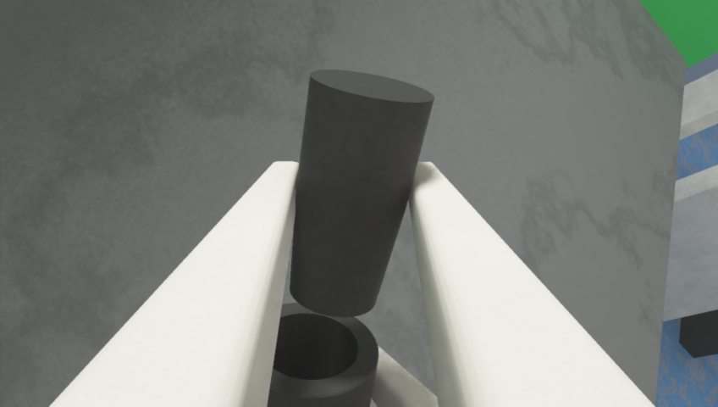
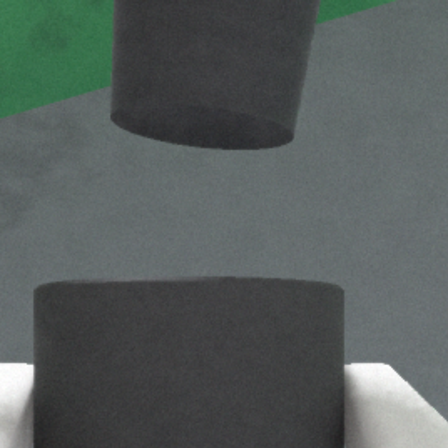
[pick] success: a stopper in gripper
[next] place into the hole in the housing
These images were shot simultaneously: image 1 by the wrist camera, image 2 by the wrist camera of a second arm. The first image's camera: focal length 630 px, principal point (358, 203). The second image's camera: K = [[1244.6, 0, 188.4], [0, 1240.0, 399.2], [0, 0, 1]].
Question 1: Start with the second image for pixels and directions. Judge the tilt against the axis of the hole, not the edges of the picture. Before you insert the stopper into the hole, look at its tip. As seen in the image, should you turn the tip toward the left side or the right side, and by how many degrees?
The right side, 6 degrees
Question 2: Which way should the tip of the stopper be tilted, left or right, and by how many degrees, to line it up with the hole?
Right, 6 degrees
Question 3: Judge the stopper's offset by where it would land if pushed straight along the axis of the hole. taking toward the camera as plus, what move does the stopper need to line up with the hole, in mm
-4 mm
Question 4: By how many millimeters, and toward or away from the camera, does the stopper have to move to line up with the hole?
4 mm away from the camera.
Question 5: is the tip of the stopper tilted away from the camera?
no
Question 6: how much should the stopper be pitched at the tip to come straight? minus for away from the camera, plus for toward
-2°
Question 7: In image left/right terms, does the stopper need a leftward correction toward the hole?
Yes
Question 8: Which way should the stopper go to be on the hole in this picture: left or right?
left
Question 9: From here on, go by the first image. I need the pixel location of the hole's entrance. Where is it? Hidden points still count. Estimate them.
(308, 344)
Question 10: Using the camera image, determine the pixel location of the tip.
(333, 293)
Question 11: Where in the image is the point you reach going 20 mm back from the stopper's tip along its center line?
(349, 207)
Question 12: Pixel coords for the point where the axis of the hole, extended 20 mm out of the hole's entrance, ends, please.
(316, 270)
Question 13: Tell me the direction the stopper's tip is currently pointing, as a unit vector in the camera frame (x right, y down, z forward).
[-0.18, 0.92, 0.36]
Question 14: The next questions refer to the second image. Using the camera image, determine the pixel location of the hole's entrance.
(188, 288)
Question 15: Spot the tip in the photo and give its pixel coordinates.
(201, 128)
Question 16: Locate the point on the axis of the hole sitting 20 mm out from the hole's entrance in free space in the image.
(188, 98)
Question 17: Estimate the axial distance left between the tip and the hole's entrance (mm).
16
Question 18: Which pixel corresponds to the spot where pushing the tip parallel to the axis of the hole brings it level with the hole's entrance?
(201, 285)
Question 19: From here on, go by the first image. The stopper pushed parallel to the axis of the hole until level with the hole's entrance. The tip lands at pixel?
(325, 351)
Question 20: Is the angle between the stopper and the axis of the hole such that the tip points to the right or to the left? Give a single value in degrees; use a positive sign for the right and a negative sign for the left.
-3
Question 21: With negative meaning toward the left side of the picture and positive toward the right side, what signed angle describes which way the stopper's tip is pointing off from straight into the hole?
-3°
